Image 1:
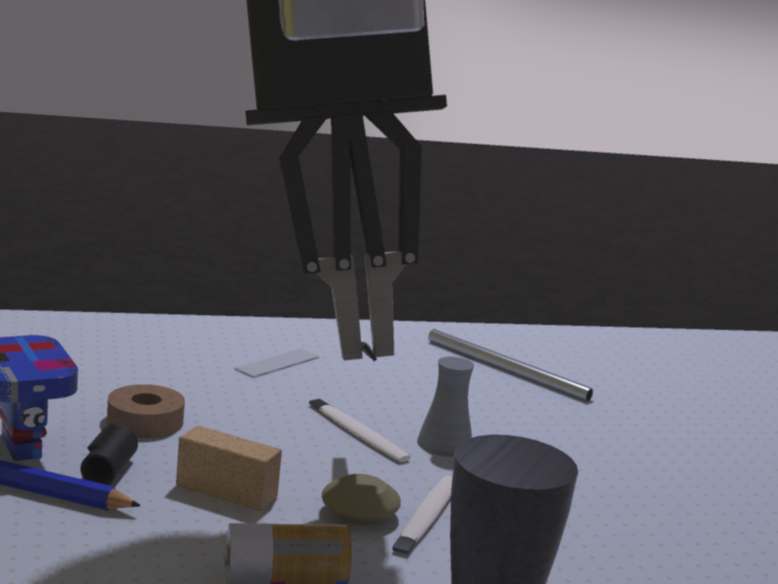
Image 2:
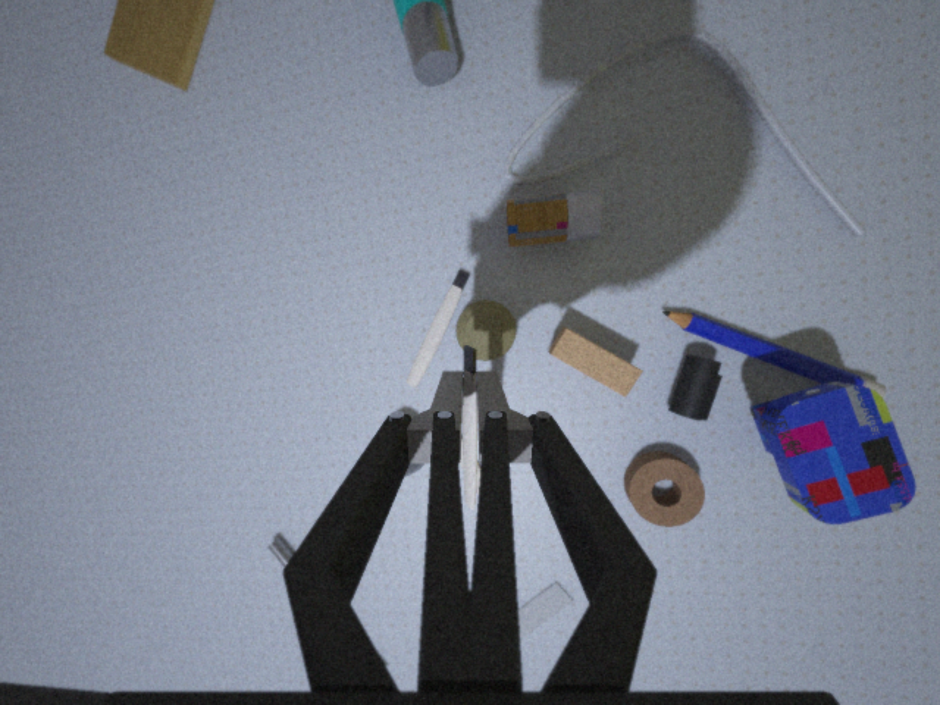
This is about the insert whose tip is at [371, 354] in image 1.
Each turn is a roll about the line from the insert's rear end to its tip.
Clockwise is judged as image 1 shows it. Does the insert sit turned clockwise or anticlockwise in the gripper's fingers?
anticlockwise
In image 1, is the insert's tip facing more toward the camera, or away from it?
toward
